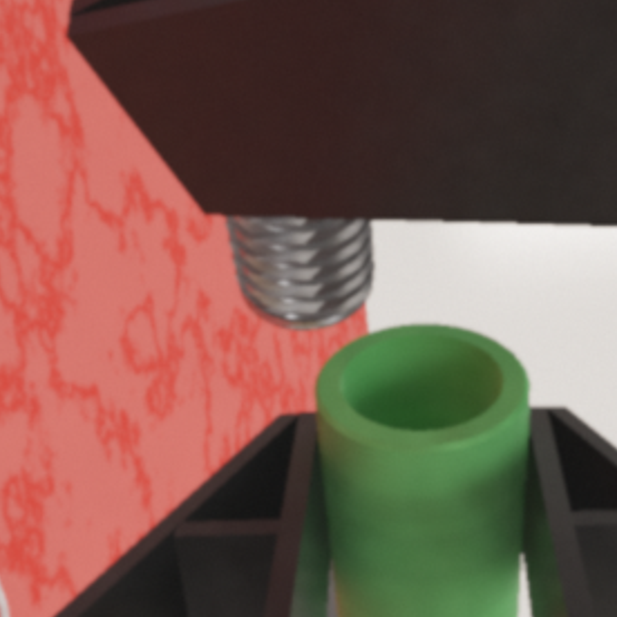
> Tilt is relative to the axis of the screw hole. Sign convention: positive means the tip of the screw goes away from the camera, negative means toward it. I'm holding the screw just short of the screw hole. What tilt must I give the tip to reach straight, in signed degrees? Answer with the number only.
-15

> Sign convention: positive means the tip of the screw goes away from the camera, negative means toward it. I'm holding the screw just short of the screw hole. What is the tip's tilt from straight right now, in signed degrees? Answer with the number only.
15

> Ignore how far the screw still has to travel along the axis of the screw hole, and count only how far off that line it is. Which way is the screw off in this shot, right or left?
It's off to the left.

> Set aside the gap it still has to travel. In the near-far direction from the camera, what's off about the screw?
It's too far from the camera.

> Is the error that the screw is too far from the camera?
Yes
